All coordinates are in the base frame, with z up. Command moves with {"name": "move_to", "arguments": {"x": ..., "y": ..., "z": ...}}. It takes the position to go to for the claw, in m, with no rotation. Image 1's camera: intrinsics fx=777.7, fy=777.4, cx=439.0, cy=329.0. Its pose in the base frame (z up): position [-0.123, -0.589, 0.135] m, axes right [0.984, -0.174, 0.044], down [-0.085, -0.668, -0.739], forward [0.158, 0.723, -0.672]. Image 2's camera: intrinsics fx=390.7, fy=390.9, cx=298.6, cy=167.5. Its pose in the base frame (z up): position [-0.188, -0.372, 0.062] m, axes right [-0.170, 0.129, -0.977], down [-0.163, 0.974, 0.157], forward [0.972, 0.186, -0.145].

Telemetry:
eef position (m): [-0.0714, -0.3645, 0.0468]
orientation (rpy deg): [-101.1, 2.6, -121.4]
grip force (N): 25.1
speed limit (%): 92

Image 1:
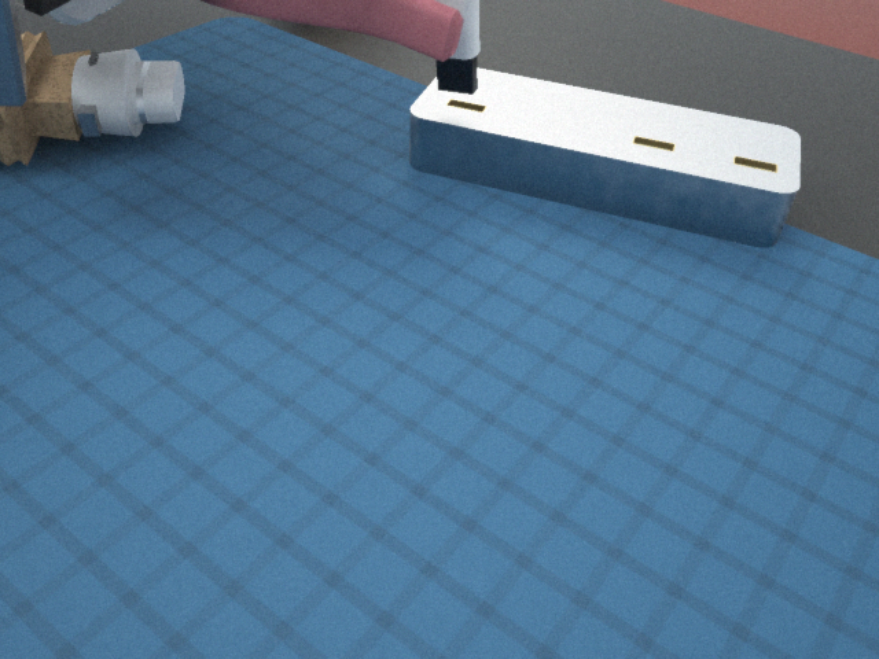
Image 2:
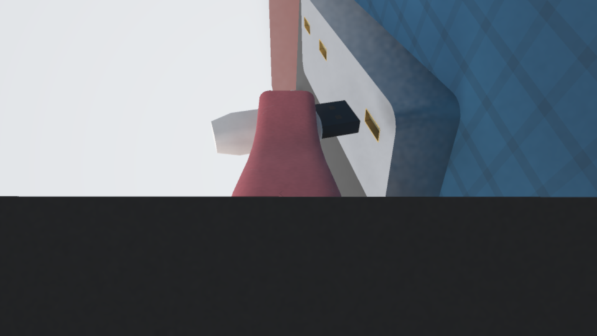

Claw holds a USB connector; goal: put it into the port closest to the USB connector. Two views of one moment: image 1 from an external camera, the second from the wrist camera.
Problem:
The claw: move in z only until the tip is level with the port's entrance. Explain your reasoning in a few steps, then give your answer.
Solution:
Now at [-0.0714, -0.3645, 0.0468]
Move by [0.0000, 0.0000, -0.0076]
x: -0.0714 + 0.0000 = -0.0714
y: -0.3645 + 0.0000 = -0.3645
z: 0.0468 - 0.0076 = 0.0392
So: {"name": "move_to", "arguments": {"x": -0.0714, "y": -0.3645, "z": 0.0392}}

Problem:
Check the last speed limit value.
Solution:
92%
